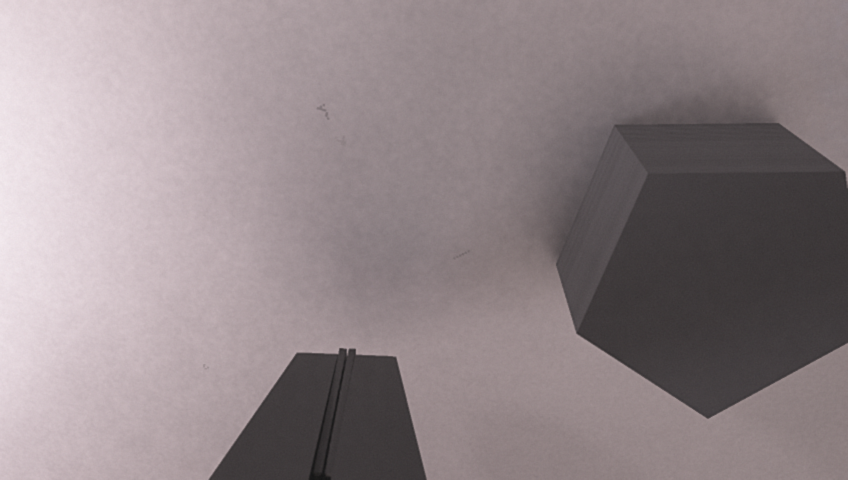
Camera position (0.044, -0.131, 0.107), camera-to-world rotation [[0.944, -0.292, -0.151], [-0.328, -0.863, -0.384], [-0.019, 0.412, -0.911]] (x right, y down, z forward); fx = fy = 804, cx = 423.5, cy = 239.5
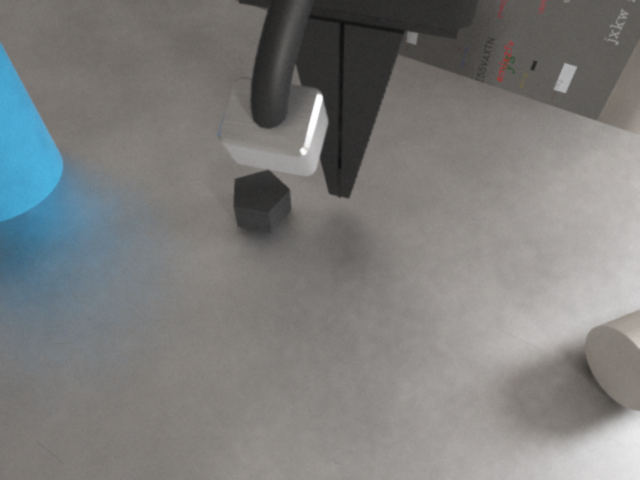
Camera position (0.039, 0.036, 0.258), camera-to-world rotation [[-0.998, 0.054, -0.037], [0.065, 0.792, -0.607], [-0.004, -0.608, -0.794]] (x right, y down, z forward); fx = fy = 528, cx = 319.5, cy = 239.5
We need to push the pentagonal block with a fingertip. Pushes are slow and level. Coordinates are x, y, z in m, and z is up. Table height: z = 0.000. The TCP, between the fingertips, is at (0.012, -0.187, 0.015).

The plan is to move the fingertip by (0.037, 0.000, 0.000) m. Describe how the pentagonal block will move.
It slides along with almost no turn.

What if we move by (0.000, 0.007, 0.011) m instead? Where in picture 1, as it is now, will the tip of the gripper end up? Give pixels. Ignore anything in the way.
(317, 387)

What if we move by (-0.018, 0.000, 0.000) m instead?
(229, 413)
